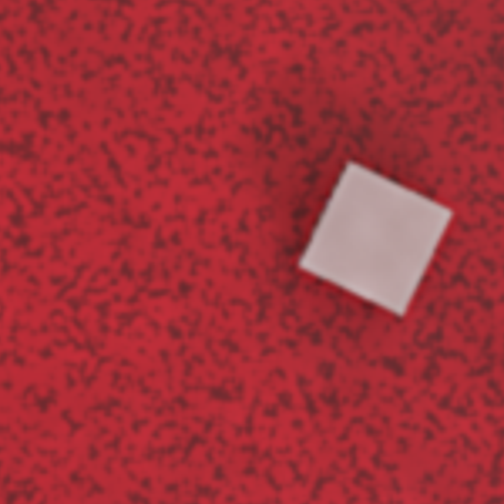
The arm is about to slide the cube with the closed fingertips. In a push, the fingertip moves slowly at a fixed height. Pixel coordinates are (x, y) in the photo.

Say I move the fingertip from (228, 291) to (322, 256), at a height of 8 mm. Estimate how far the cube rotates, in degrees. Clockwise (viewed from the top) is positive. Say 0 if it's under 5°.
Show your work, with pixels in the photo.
In the photo, it goes mostly right.
The center of mass is at (371, 238).
The push's line passes through the center of mass.
Pushing right, through the center of mass, slides it with almost no turn.
Answer: 0
